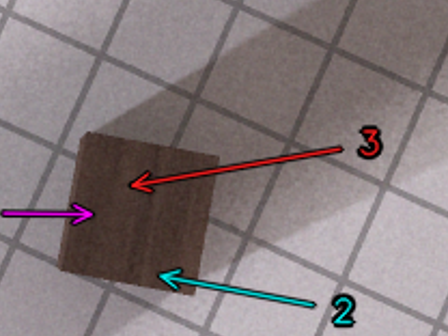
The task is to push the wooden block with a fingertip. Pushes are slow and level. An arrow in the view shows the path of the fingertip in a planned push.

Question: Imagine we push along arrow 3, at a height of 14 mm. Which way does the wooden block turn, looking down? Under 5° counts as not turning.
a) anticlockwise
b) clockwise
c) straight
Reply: a
